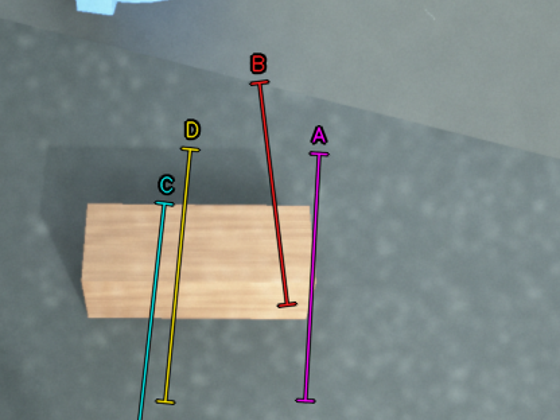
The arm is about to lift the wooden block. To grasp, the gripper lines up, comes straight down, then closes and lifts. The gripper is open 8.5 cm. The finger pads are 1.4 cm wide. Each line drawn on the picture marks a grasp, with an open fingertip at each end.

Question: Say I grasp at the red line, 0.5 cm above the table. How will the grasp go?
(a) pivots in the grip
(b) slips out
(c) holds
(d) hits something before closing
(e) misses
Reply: d
